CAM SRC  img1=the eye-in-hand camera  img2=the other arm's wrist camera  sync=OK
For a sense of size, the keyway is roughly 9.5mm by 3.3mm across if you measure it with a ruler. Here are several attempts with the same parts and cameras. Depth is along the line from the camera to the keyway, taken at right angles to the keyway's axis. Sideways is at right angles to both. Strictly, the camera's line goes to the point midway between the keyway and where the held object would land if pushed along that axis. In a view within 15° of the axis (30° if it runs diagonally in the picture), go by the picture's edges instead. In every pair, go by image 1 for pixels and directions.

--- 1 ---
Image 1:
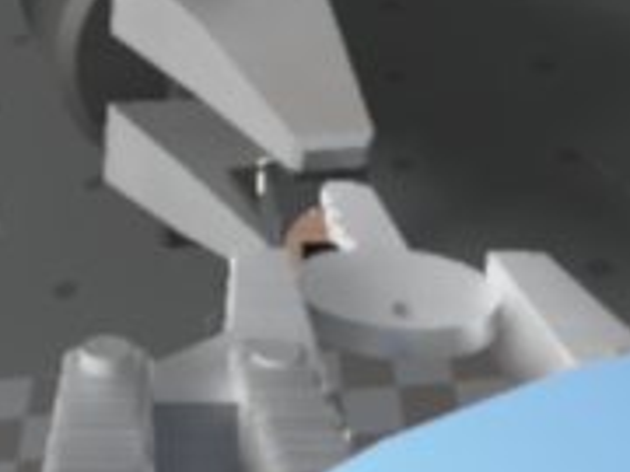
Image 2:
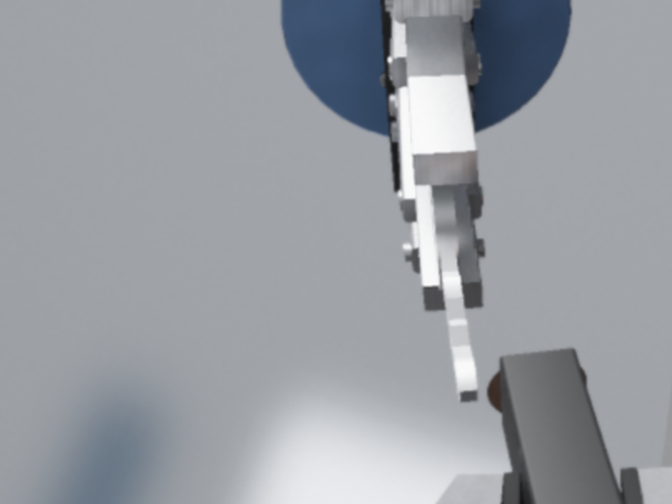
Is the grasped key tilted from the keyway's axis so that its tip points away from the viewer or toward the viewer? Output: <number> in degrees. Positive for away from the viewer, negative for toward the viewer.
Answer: 0

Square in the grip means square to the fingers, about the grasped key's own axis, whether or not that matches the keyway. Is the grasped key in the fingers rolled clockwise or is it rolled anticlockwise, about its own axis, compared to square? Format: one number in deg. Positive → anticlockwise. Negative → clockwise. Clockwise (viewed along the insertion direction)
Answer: 0

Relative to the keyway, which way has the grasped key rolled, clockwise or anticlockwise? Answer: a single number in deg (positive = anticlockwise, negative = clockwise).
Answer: 0

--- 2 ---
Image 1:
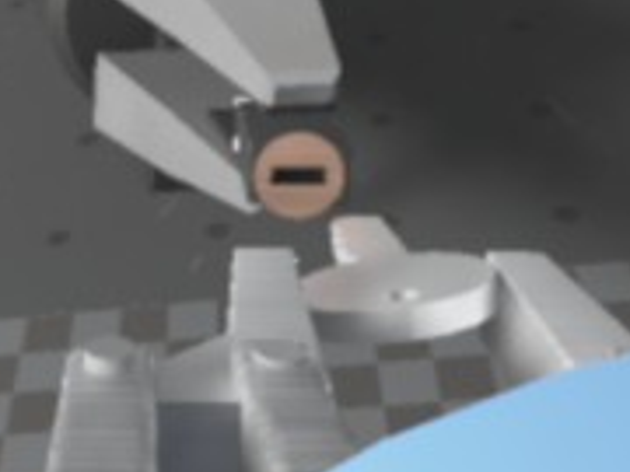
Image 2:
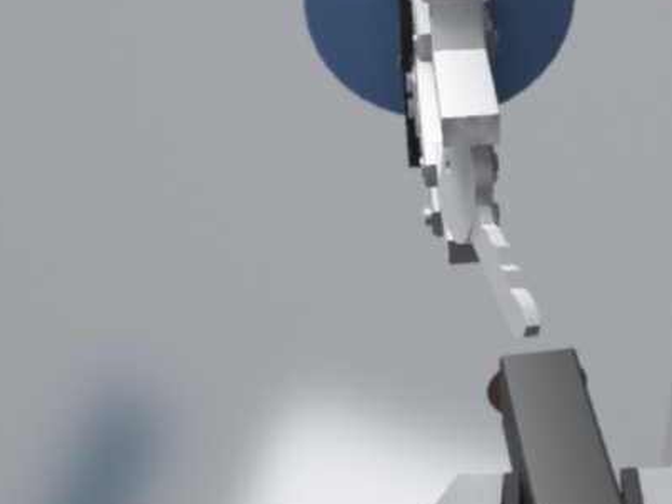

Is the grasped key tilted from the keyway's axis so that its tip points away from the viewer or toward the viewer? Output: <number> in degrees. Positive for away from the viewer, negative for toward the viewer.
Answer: 9

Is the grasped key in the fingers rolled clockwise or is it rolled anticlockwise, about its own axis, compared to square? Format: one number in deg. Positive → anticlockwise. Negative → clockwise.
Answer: 11

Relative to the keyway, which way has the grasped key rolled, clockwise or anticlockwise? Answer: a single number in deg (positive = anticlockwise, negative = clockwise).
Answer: 11

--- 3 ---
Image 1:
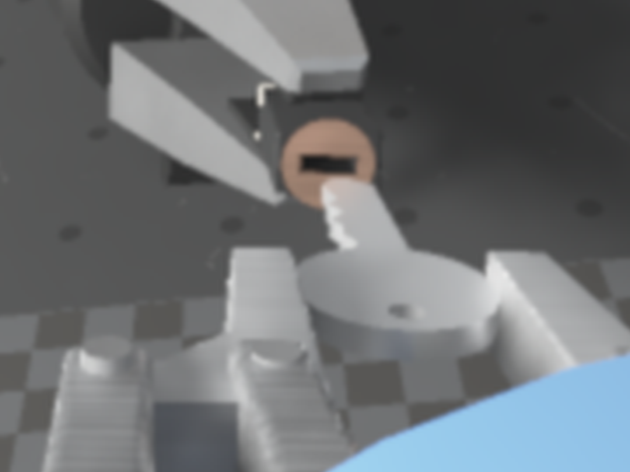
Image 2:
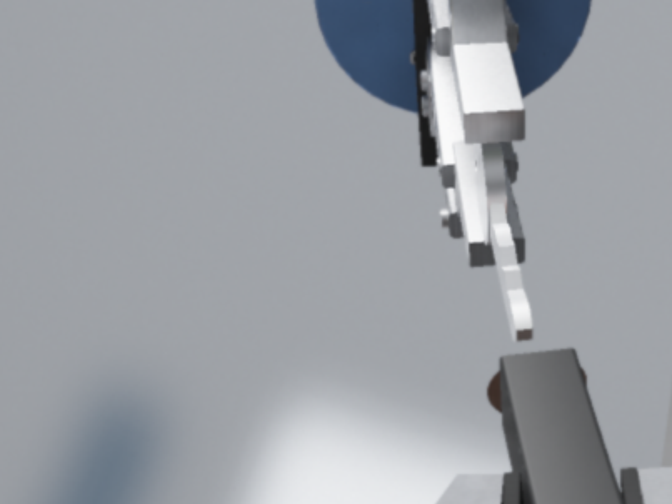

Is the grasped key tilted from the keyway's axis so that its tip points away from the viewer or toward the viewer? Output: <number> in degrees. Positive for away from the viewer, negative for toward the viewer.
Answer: 0

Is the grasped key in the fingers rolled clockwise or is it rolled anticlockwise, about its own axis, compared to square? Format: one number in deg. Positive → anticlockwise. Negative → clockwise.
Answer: 0

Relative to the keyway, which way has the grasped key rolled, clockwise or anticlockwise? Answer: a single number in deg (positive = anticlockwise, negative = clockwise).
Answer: 0

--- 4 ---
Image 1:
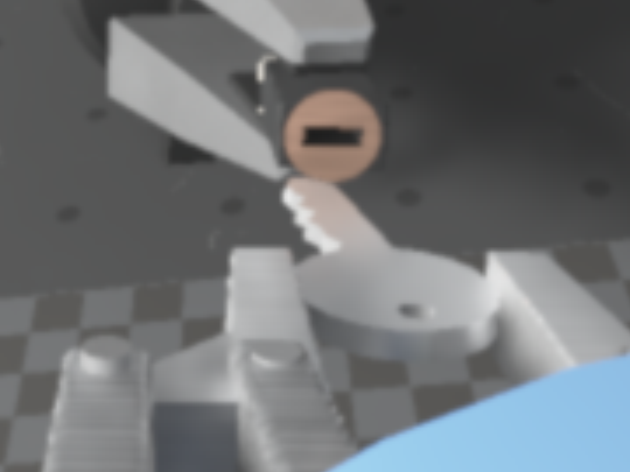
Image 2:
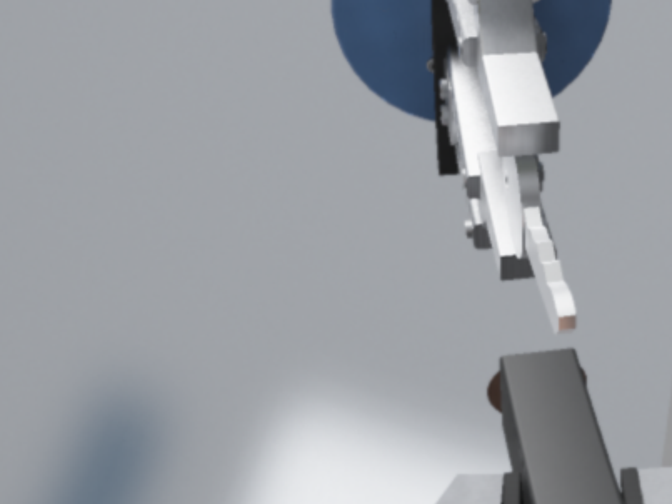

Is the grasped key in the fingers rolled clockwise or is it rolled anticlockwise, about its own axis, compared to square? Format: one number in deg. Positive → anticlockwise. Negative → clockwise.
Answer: 0

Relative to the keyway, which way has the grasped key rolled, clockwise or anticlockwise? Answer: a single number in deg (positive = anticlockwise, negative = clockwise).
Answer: 0

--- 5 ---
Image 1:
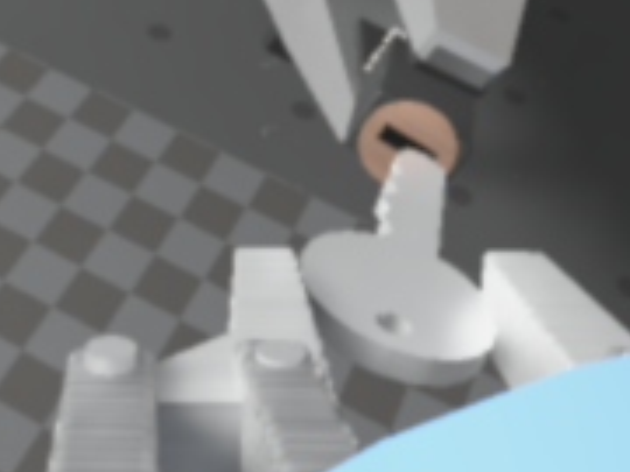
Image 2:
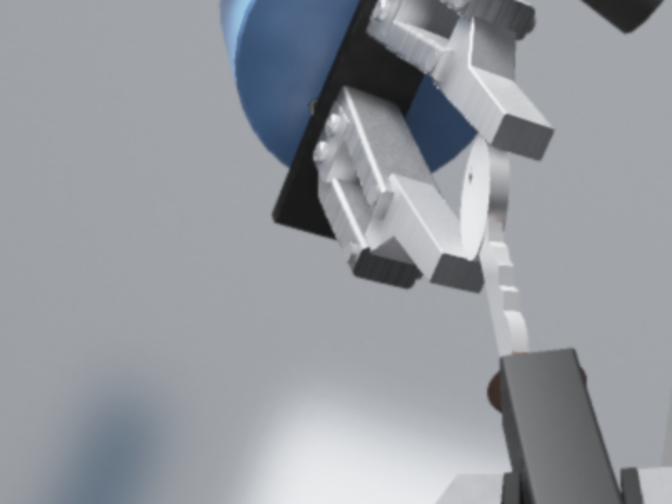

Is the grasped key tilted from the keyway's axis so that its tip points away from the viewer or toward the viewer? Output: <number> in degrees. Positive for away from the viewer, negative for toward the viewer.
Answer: 0

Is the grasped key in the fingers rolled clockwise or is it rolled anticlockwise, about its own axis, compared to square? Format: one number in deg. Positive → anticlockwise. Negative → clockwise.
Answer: -14

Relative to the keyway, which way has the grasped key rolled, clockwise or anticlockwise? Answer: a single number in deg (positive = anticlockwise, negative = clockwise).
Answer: 13
